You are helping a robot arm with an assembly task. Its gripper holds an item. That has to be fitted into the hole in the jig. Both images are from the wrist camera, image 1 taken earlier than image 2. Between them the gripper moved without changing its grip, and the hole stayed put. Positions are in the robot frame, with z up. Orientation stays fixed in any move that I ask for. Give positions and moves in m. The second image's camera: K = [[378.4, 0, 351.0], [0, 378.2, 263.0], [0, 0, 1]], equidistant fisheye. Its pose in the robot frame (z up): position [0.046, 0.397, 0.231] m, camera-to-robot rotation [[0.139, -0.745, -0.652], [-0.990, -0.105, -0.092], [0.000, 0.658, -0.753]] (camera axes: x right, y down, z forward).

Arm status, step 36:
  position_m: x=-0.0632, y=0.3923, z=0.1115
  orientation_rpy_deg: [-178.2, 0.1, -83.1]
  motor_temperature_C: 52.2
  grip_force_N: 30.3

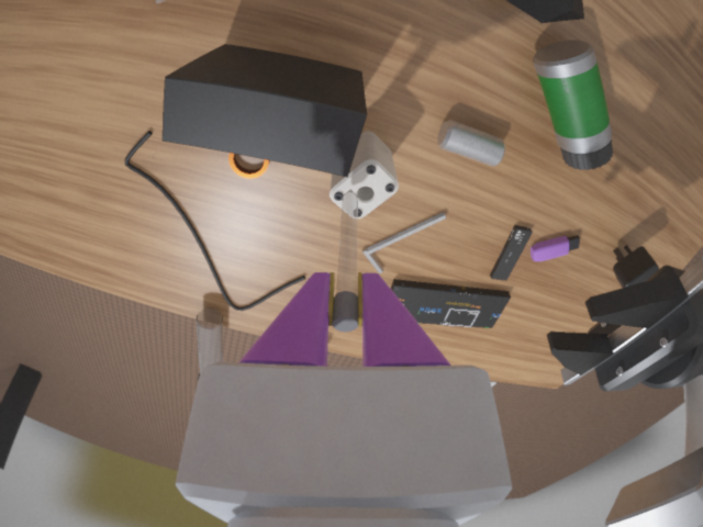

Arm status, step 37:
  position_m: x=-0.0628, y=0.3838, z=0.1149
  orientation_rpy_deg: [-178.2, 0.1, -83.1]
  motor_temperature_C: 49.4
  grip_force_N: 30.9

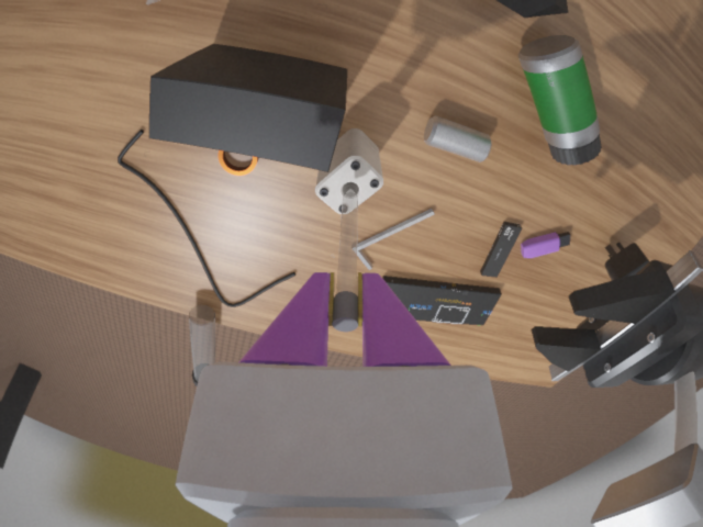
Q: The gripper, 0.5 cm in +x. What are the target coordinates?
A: x=-0.0578, y=0.3838, z=0.1149

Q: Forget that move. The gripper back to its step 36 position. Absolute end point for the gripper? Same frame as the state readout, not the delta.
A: x=-0.0632, y=0.3923, z=0.1115

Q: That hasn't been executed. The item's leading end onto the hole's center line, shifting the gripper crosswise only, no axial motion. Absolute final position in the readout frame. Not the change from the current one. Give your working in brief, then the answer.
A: Now at x=-0.0628, y=0.3838, z=0.1149
Move by x=-0.0036, y=-0.0006, z=0.0000
x: -0.0628 - 0.0036 = -0.0664
y: 0.3838 - 0.0006 = 0.3832
z: 0.1149 + 0.0000 = 0.1149
Answer: x=-0.0664, y=0.3832, z=0.1149
